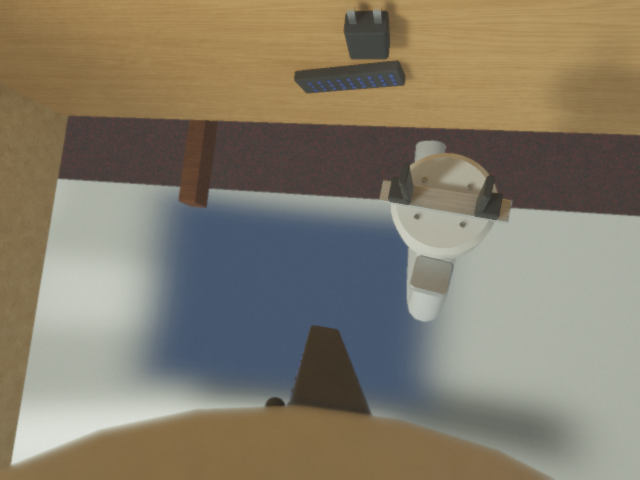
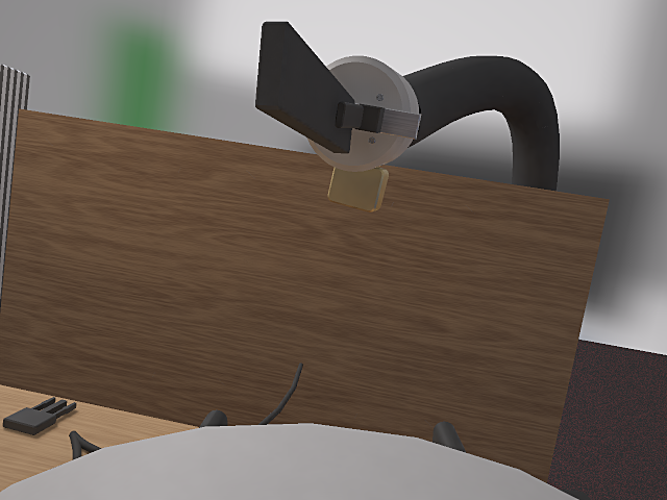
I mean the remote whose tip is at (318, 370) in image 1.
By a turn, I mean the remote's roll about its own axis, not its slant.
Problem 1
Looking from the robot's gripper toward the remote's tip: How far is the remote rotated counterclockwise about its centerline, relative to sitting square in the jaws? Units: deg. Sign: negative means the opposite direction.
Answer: -7
